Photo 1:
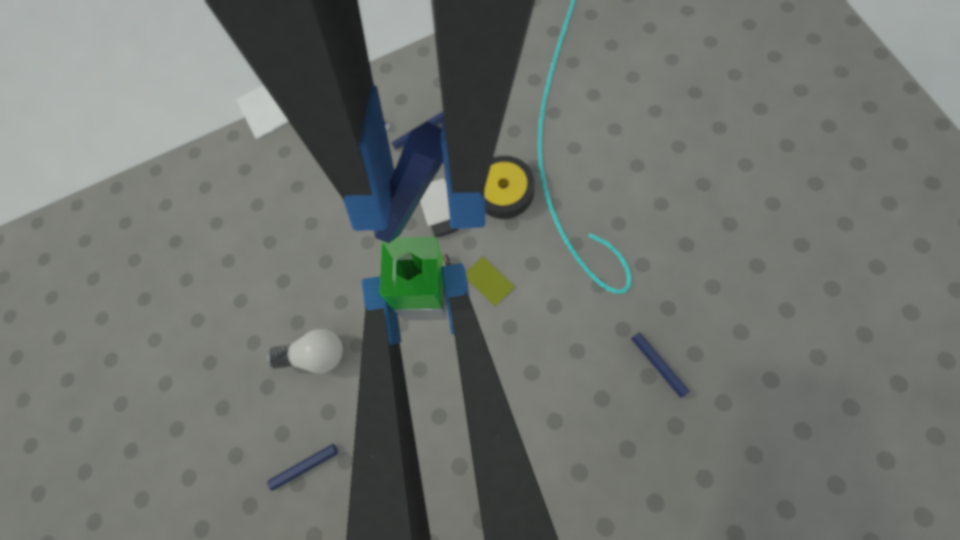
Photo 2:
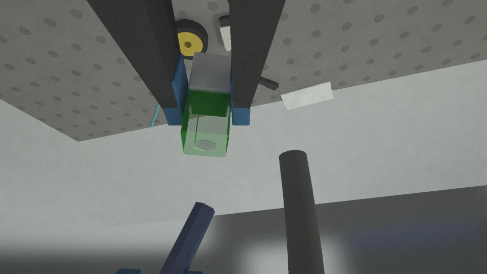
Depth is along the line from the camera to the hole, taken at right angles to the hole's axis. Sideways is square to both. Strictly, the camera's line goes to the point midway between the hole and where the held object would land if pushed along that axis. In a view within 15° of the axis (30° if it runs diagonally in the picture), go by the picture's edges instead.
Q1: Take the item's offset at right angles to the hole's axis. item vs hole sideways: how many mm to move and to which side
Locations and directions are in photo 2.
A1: 2.9 mm, left

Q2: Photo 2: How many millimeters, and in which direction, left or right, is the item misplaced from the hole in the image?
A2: 2.9 mm, right

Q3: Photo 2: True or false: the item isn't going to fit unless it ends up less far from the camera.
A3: True

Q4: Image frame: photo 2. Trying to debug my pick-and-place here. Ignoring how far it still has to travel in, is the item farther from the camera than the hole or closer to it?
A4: Farther

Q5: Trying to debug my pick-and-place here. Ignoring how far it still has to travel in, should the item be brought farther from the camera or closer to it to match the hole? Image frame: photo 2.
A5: Closer

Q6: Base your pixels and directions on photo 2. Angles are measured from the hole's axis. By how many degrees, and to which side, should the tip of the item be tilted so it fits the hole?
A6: 21° to the left

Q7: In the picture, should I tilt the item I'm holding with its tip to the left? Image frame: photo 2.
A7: Yes
